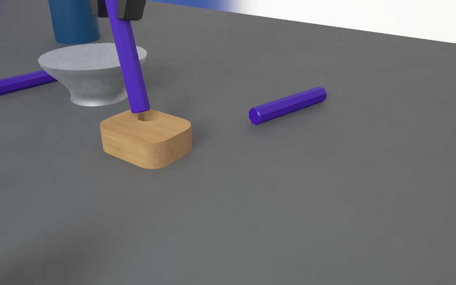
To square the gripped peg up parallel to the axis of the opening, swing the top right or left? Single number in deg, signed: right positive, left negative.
7.7

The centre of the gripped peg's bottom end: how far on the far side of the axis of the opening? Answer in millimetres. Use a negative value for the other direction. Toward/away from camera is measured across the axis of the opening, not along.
3

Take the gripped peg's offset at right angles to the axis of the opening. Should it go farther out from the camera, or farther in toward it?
Farther in toward the camera, 3 mm.

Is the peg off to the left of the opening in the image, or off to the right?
It's off to the left.

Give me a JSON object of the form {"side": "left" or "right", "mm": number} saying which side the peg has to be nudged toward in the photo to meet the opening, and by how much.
{"side": "right", "mm": 4}

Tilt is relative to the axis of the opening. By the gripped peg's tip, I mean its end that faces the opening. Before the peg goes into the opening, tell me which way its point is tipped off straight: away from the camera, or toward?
Toward
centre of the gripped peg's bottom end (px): (141, 111)
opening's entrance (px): (147, 117)
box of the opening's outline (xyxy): [137, 113, 157, 121]
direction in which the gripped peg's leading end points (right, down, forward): [0.20, 0.97, 0.16]
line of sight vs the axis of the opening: 67.4°
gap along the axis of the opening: 3 mm
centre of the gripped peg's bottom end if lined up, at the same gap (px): (147, 112)
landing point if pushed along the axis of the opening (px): (141, 116)
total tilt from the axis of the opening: 20.3°
